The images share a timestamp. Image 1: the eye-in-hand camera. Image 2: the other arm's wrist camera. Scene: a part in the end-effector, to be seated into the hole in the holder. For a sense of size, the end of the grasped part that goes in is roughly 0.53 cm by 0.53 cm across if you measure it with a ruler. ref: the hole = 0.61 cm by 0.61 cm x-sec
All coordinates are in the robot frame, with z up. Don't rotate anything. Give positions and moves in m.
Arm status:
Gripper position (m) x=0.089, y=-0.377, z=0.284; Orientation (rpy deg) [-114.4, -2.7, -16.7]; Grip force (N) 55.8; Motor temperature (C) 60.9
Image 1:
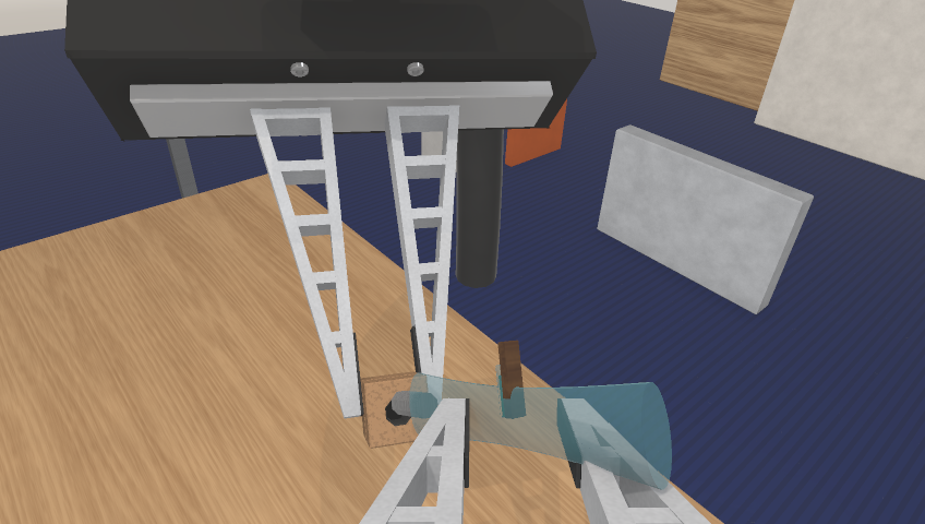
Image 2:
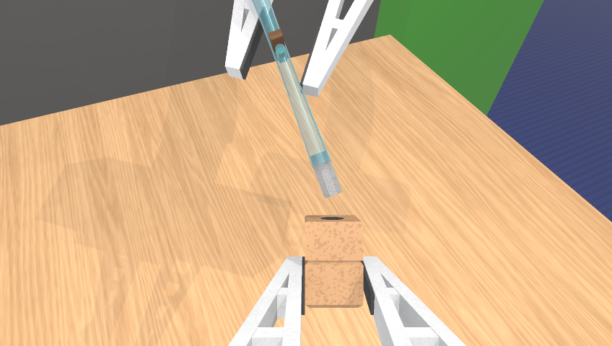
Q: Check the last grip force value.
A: 55.8 N
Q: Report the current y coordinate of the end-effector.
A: -0.377 m
